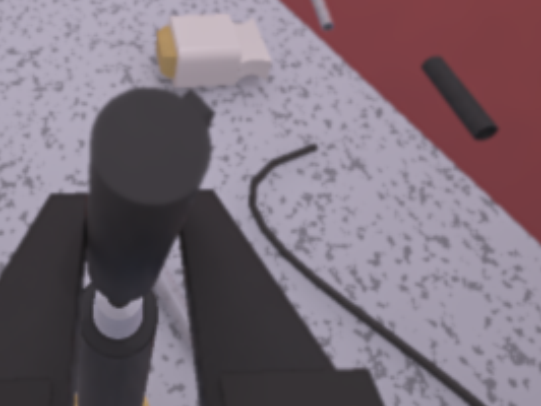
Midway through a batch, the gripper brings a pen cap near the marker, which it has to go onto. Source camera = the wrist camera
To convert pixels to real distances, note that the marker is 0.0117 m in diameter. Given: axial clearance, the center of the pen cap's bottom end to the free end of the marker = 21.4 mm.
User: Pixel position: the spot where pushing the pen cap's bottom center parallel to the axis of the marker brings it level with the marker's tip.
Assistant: [119, 310]

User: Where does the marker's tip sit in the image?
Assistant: [120, 283]

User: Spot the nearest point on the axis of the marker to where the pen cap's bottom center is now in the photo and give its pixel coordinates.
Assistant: [124, 231]

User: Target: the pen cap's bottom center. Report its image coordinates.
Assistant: [123, 260]

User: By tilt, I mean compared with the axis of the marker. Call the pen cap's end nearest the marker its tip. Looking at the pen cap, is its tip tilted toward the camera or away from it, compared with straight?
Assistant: away

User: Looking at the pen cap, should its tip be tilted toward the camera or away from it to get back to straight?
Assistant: toward

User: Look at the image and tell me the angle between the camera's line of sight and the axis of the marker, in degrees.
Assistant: 25 degrees

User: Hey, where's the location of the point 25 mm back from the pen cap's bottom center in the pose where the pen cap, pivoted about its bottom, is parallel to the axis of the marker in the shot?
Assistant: [130, 183]

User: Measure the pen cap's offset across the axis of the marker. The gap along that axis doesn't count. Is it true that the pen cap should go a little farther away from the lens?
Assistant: Yes

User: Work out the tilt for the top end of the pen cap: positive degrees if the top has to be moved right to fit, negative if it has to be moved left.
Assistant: -2°

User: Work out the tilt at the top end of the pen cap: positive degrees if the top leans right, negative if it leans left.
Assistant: +2°

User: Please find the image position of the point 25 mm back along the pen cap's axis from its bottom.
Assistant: [133, 219]
